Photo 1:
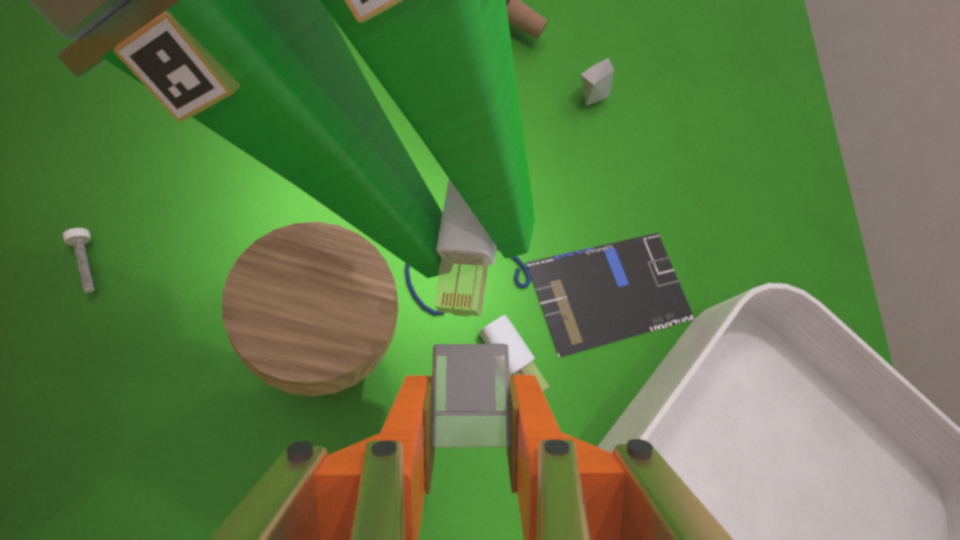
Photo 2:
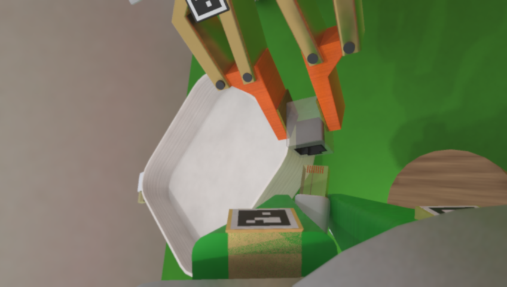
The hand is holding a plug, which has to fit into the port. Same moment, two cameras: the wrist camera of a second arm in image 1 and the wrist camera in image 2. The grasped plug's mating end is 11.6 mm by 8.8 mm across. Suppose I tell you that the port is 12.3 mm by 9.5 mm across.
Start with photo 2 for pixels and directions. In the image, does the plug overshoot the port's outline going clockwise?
Yes.
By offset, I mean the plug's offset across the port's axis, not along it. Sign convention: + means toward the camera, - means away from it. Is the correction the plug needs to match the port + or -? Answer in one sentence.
The correction is -.
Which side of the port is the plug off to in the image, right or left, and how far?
Right, 2.7 mm
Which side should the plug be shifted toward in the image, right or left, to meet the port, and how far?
Left, 2.7 mm
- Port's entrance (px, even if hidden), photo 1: [470, 350]
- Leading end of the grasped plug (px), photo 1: [457, 311]
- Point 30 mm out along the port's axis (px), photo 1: [470, 243]
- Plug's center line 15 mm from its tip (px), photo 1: [465, 258]
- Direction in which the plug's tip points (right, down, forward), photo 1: [-0.13, 0.95, -0.29]
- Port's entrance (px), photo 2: [310, 149]
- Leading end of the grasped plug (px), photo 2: [316, 167]
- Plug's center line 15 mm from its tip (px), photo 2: [313, 198]
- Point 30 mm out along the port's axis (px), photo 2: [312, 211]
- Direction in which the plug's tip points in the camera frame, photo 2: [0.18, -0.92, 0.35]
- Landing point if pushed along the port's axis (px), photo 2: [316, 147]
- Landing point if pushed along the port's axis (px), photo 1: [457, 349]
